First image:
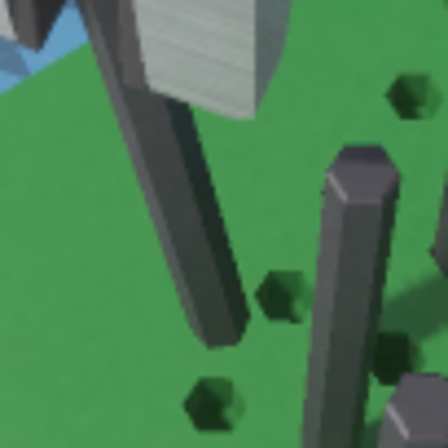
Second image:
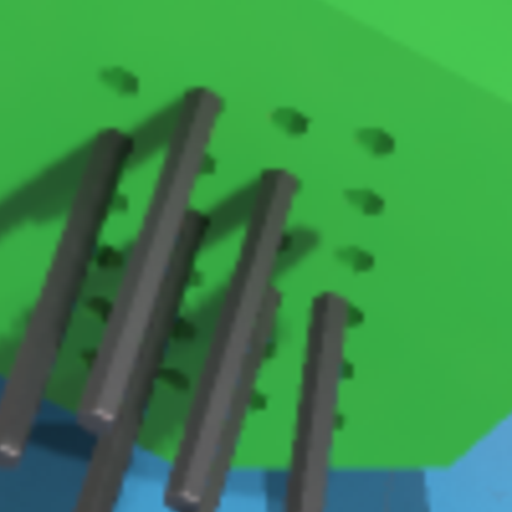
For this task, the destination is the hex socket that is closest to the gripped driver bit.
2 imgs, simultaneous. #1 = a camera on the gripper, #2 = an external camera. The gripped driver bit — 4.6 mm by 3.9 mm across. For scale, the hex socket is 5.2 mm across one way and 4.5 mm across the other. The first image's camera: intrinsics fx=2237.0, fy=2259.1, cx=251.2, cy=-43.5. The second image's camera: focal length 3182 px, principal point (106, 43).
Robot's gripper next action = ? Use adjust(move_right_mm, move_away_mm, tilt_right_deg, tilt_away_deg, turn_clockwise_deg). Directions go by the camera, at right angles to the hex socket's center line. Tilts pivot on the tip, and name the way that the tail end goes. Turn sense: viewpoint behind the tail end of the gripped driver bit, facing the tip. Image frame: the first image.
adjust(-0.3, 0.4, 8, 0, 9)
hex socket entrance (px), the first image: (215, 405)
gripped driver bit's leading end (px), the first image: (220, 323)
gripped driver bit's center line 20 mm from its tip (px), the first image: (179, 193)
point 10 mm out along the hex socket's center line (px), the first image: (215, 351)
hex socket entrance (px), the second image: (364, 202)
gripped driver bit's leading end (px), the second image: (330, 303)
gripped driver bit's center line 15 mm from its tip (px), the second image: (317, 402)
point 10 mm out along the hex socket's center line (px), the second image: (345, 266)
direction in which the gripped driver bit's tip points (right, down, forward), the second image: [0.14, -0.67, 0.73]
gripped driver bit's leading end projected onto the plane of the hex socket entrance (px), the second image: (359, 199)
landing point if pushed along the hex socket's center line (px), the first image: (219, 410)
